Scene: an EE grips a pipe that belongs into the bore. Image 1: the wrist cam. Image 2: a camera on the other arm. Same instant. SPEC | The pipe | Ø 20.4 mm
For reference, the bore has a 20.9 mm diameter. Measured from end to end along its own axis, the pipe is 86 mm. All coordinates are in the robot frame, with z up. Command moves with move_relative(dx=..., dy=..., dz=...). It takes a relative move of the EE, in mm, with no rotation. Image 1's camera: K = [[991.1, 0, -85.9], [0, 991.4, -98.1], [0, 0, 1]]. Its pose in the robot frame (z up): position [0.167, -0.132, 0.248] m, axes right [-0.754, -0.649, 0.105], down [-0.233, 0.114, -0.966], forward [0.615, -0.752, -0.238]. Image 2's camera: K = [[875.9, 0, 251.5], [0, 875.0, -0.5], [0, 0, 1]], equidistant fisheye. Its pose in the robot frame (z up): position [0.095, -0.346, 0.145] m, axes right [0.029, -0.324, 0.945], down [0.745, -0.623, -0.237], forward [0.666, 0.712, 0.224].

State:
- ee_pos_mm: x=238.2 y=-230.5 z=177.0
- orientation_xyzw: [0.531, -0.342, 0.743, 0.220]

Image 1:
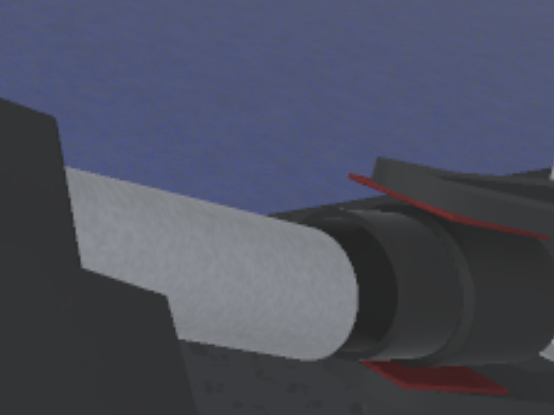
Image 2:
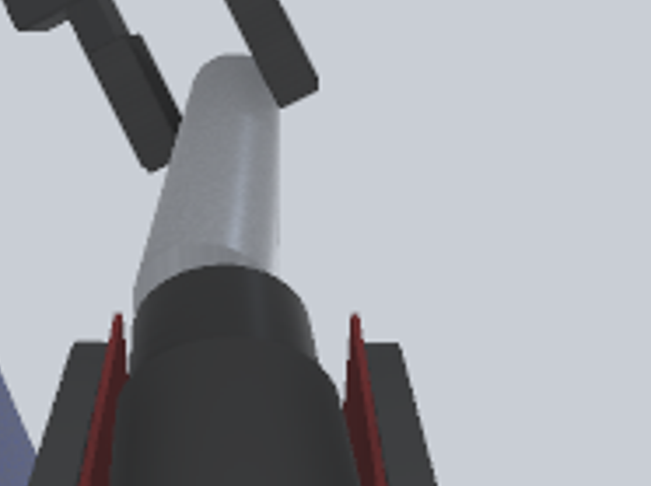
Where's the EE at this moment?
x=238.2 y=-230.5 z=177.0

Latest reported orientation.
[0.531, -0.342, 0.743, 0.220]

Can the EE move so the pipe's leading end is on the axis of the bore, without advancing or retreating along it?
move_relative(dx=-0.6, dy=-0.2, dz=1.9)
